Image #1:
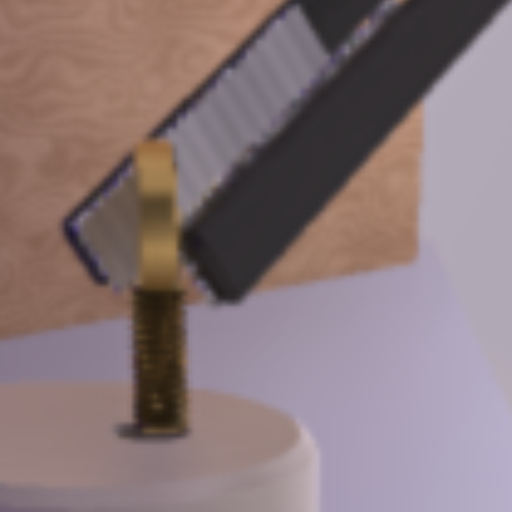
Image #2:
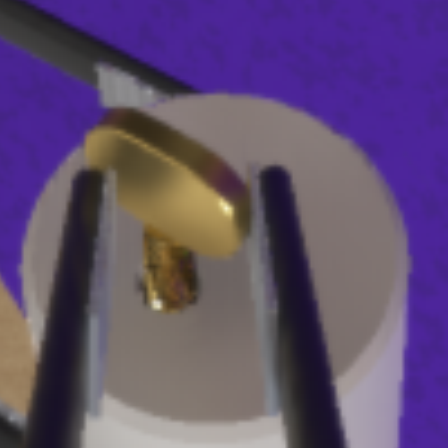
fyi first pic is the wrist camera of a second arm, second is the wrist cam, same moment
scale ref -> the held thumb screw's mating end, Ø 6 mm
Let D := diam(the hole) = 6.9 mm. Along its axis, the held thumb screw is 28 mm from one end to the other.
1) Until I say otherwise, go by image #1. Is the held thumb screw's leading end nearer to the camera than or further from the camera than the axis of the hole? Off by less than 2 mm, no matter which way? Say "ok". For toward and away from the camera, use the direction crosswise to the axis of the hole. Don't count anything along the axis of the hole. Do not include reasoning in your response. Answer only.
ok

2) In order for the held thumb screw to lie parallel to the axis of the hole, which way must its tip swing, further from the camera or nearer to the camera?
further

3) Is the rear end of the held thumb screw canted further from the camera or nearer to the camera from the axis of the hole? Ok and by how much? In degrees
2° further

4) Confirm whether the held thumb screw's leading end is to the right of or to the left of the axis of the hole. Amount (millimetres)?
1.0 mm right

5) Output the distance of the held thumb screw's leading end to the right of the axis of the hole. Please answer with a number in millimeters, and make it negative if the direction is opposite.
1.0
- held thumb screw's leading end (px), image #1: [161, 426]
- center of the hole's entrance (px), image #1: [150, 431]
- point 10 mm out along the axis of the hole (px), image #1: [150, 330]
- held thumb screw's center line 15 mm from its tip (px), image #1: [157, 275]
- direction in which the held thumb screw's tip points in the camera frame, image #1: [0.02, 1.00, -0.05]
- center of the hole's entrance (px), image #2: [170, 281]
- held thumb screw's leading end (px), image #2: [170, 290]
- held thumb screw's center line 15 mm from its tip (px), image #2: [168, 215]
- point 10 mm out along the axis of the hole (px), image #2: [165, 232]
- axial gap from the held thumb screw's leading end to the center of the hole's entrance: 0.3 mm
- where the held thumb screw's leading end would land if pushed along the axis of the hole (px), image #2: [170, 291]
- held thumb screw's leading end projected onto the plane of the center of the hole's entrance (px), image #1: [161, 429]
